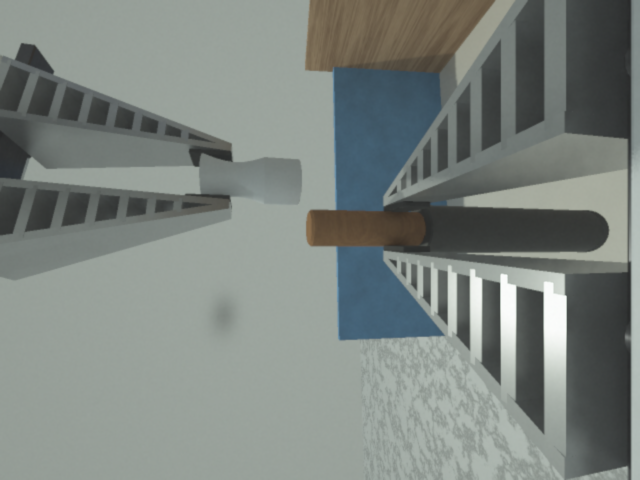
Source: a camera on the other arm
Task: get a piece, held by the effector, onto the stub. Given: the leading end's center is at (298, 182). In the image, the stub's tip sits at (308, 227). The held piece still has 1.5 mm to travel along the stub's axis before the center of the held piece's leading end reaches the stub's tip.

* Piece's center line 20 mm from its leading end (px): (256, 180)
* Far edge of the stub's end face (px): (305, 226)
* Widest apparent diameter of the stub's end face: 32 px
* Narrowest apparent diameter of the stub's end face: 6 px
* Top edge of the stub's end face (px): (309, 211)
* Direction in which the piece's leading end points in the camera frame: [0.98, 0.00, 0.22]
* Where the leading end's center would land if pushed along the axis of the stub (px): (301, 182)

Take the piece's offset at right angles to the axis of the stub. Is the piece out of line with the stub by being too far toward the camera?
No

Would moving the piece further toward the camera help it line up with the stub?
Yes
